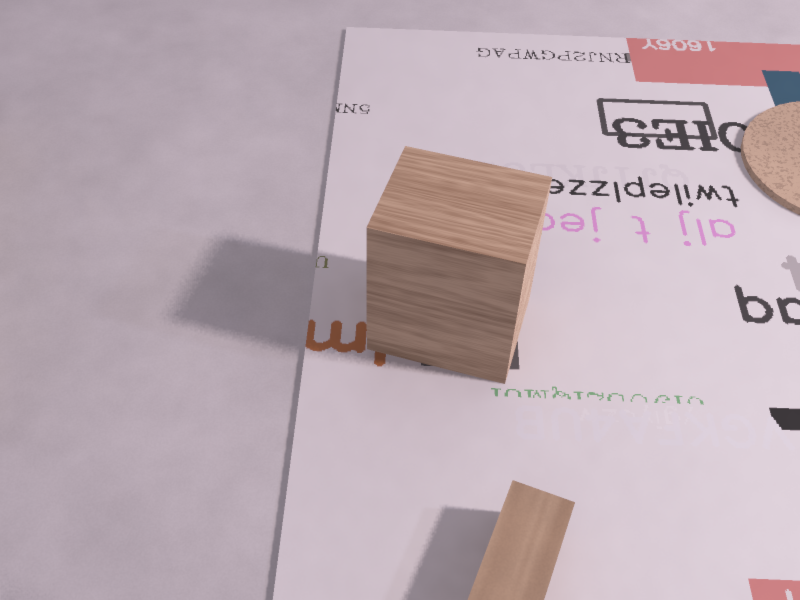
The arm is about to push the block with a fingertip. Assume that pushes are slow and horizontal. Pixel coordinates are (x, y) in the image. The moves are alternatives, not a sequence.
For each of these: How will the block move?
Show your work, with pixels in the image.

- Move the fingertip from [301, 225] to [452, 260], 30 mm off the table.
Center of mass: [455, 266]
Looking along the push, its line passes 7 mm left of the center of mass.
Pushing on the left turns it clockwise.
Answer: It slides, and turns clockwise by about 30° (seen from above).

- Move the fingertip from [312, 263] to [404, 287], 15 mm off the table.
Center of mass: [455, 266]
Looking along the push, its line passes 1 mm right of the center of mass.
That leaves almost no lever to turn it.
Answer: It slides along with almost no turn.

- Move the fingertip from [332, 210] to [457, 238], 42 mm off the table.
Center of mass: [455, 266]
Looking along the push, its line passes 8 mm left of the center of mass.
Pushing on the left turns it clockwise.
Answer: It slides, and turns clockwise by about 30° (seen from above).

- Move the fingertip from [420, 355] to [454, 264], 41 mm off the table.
Center of mass: [455, 266]
The line of the push goes through the center of mass.
That leaves almost no lever to turn it.
Answer: It slides along with almost no turn.

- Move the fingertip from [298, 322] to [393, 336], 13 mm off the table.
Center of mass: [455, 266]
Looking along the push, its line passes 22 mm right of the center of mass.
Pushing on the right turns it counterclockwise.
Answer: It slides, and turns counterclockwise by about 25° (seen from above).
